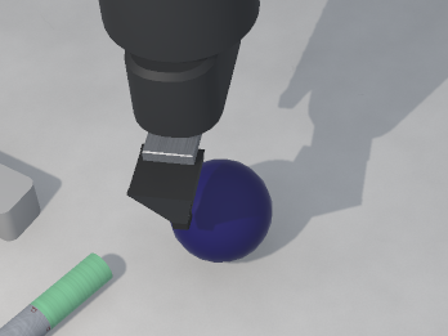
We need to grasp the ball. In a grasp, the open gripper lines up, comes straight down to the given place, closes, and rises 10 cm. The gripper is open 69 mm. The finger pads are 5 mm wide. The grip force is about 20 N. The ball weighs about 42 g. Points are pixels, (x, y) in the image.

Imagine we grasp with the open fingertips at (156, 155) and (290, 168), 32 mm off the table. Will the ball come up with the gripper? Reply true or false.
false
